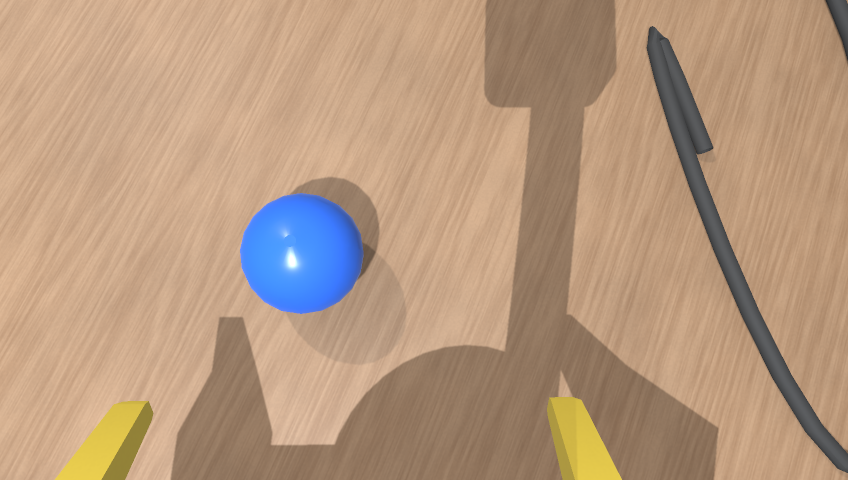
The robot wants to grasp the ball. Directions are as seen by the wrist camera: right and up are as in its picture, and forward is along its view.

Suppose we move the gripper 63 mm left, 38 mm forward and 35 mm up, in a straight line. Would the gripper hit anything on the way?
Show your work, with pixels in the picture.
Path of the gripper's tip: (350, 405) to (157, 251)
Height above the table: 44 mm to 13 mm
After 64 mm, a finger hits the ball at (353, 272).
Answer: Yes.
